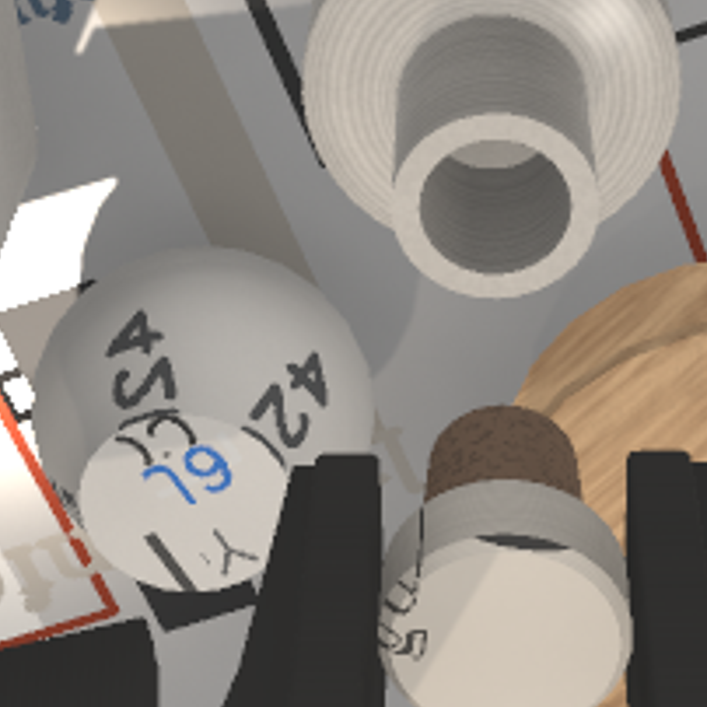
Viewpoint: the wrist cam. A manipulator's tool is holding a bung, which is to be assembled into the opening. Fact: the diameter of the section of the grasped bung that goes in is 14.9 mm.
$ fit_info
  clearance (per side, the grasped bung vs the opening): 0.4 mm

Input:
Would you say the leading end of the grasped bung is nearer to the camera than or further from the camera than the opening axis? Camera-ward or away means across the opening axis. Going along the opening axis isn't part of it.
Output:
Further
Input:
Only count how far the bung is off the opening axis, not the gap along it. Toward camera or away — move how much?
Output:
9 mm toward the camera.
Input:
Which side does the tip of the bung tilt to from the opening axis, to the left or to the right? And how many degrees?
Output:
1° right
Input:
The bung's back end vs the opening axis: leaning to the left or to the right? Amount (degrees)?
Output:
1° left
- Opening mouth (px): [495, 208]
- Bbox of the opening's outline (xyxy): [419, 139, 571, 274]
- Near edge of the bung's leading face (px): [501, 405]
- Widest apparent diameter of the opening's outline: 153 px
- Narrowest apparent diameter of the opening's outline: 134 px
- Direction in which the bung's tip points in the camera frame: [0.01, -0.45, 0.89]
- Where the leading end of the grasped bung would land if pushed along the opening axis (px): [497, 283]
